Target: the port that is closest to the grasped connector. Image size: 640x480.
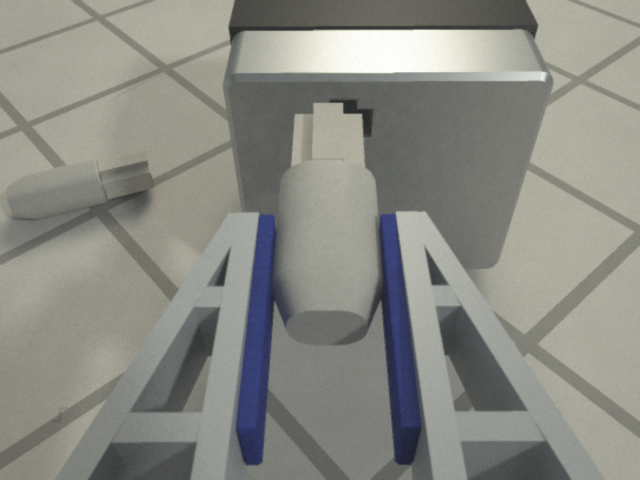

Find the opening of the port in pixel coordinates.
(342, 123)
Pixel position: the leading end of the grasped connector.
(328, 128)
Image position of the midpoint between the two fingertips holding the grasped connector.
(327, 233)
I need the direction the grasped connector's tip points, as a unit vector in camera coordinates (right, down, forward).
[0.01, -0.73, 0.68]
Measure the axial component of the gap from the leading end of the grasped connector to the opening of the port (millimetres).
14.1 mm
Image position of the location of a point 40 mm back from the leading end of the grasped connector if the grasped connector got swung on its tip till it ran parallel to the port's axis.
(328, 312)
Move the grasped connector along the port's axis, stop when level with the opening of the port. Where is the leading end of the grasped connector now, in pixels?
(328, 84)
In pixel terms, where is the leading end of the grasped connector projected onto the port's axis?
(344, 168)
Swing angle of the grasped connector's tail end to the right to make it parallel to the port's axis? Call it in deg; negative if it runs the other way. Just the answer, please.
0
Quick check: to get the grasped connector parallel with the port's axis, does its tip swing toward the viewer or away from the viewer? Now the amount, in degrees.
away, 1°
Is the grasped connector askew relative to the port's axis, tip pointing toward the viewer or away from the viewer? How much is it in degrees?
toward, 1°
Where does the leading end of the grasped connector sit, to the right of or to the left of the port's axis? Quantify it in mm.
left, 2.8 mm
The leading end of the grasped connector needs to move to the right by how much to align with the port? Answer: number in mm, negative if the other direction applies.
2.8
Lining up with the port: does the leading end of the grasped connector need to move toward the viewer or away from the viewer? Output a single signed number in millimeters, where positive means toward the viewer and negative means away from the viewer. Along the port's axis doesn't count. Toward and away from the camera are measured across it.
-9.3
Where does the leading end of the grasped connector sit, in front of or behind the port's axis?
in front
